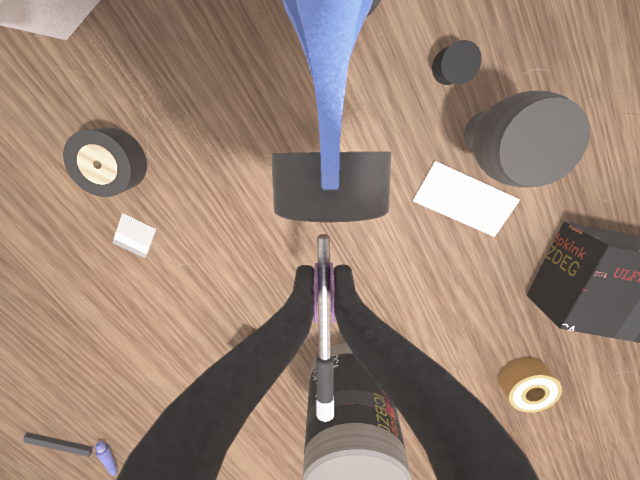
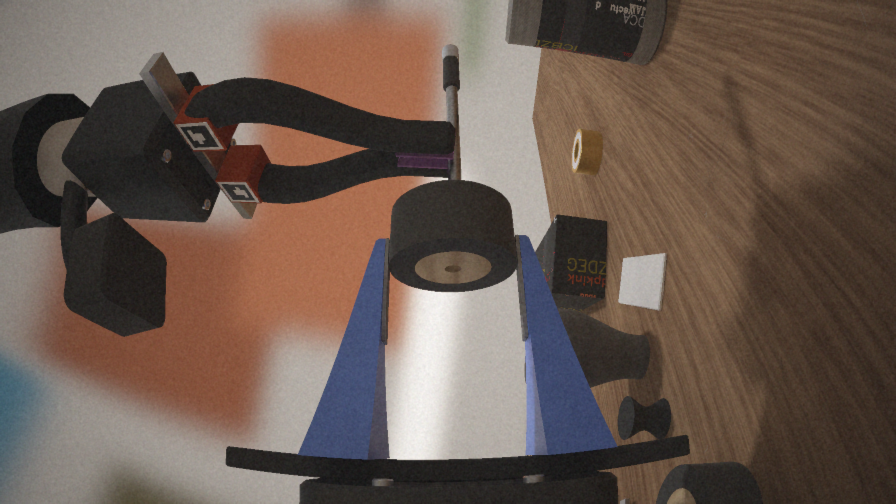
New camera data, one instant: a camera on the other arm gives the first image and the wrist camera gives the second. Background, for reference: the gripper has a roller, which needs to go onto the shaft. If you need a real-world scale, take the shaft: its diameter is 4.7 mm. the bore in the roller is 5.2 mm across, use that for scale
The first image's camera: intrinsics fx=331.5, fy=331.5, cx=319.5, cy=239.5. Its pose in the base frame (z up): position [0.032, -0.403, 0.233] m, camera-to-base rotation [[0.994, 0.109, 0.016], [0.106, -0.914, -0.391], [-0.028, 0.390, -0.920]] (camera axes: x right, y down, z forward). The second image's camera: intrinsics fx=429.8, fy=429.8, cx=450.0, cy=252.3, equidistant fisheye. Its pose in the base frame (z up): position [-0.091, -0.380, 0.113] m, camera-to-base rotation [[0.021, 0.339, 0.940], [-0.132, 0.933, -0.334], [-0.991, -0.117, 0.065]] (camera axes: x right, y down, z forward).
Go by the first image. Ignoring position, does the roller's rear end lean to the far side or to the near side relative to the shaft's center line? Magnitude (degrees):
0°
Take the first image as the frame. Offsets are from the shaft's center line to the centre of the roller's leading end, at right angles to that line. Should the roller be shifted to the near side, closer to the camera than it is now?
No
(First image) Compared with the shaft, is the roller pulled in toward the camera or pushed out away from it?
Pulled in
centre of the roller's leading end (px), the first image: (331,211)
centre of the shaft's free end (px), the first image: (323,234)
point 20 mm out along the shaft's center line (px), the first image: (323,177)
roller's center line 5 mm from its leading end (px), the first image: (331,197)
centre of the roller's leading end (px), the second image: (451,213)
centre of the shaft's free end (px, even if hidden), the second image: (455,188)
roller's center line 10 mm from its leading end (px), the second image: (452,240)
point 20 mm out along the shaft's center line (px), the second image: (456,240)
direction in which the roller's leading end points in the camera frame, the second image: [-0.02, -0.89, 0.45]
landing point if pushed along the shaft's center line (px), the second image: (451,192)
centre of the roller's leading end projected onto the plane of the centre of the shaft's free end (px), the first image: (331,235)
